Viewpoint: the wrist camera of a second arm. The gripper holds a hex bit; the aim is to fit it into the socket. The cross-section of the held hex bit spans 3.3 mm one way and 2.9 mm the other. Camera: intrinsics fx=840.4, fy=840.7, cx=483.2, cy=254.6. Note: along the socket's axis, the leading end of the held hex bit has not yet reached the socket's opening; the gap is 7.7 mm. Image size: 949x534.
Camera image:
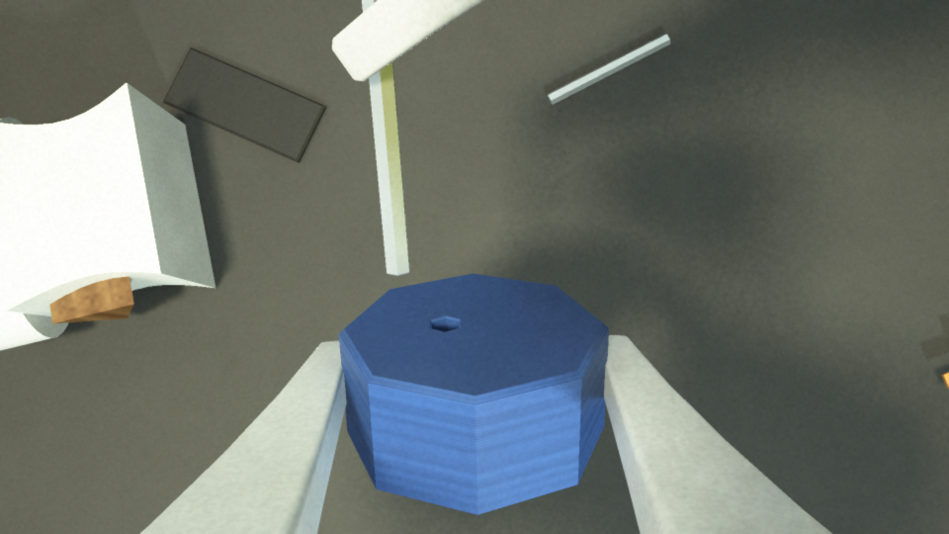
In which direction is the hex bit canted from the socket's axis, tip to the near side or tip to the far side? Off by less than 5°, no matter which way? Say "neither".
neither
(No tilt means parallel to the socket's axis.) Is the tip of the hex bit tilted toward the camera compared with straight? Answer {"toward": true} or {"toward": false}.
{"toward": true}
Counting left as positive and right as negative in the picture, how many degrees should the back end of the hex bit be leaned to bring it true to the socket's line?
-2°
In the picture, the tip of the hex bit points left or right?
right
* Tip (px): (398, 271)
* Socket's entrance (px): (445, 323)
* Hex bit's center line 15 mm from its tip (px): (388, 157)
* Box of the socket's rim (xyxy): [431, 317, 458, 330]
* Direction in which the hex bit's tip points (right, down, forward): [0.04, 0.93, 0.36]
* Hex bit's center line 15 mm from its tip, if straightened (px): (392, 158)
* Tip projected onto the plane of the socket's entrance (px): (401, 325)
